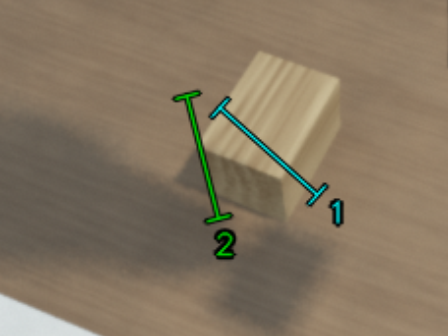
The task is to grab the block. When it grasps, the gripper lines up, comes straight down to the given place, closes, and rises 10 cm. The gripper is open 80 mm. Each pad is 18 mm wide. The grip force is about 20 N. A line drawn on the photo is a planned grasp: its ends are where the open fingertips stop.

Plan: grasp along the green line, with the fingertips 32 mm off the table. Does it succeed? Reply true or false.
false
